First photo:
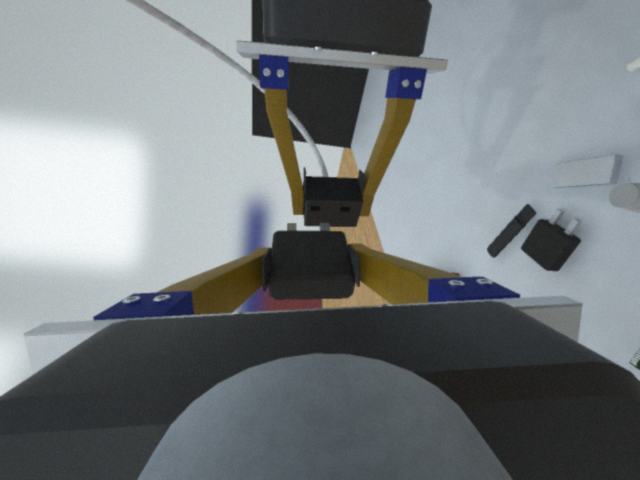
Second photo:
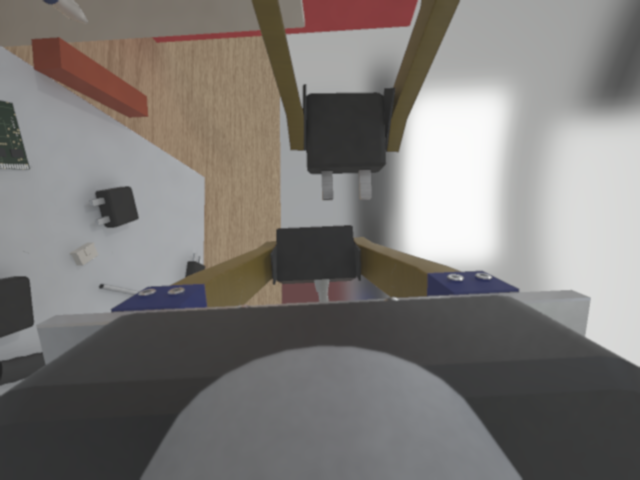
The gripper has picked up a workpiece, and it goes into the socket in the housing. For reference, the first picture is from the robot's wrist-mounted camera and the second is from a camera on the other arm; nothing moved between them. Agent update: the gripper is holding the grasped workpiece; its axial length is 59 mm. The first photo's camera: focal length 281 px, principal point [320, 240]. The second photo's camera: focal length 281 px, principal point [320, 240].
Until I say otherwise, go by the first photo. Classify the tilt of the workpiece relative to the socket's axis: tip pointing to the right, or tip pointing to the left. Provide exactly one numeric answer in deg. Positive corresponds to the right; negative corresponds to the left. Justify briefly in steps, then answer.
Tip at [308, 225]
50 mm back along its center line: [311, 278]
If it were straight, that would be at [311, 288]
The difference has a component of 1.8 px to the right
At about 1.8 px/mm, that's 1.8 / 1.8 = 1.0 mm
Its back end leans asin(1.0 / 50) = 1° that way, so its tip points to the left
So: -1

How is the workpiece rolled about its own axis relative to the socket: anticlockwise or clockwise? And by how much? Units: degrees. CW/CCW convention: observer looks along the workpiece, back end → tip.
Anticlockwise, 1°

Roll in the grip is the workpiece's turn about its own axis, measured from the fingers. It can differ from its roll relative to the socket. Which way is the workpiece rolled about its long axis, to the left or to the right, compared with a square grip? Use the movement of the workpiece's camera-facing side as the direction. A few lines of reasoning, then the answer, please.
Across its tip, its midline runs from [287, 224] to [328, 225]
Square in the fingers, that would run from [287, 226] to [328, 224]
So it's rolled about 4° to the right
So: Right

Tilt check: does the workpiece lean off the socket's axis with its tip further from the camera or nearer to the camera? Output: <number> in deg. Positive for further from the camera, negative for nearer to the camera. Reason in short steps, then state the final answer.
If it were straight, the workpiece would be seen about 46° from end-on
It's seen about 35° from end-on
Its back end leans 46 - 35 = 11° nearer to the camera, so its tip points further from the camera
So: +11

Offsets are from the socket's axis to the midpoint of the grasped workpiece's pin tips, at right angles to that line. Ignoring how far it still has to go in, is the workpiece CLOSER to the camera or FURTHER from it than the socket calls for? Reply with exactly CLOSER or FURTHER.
CLOSER
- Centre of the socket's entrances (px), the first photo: [330, 208]
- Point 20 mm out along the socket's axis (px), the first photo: [333, 228]
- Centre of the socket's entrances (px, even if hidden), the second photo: [319, 229]
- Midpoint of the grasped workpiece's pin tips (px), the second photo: [346, 199]
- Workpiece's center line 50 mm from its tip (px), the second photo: [343, 114]
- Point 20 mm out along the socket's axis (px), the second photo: [317, 195]
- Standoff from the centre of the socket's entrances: 16.8 mm
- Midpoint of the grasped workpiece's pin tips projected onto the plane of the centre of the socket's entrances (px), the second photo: [348, 227]
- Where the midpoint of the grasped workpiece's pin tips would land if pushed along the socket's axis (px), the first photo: [307, 208]
